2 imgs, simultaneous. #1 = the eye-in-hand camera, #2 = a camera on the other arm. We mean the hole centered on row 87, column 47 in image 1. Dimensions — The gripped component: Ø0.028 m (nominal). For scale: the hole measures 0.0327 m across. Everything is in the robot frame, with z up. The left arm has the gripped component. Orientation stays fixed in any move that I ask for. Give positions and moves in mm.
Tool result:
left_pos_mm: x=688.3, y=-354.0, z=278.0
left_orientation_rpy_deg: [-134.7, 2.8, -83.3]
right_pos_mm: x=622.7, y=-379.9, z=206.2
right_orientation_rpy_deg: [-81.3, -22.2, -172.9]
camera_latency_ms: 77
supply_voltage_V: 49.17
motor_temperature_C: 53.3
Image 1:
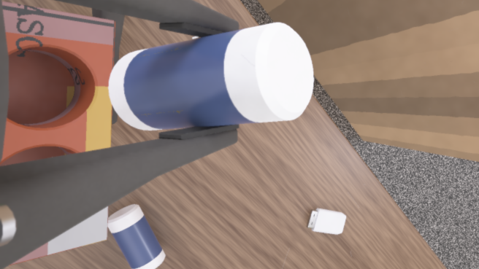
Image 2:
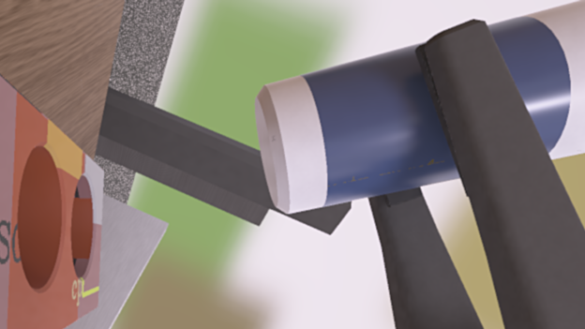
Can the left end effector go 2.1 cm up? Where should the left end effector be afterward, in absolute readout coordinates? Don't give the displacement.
x=688.3, y=-354.0, z=299.0
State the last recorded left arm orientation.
[-134.7, 2.8, -83.3]
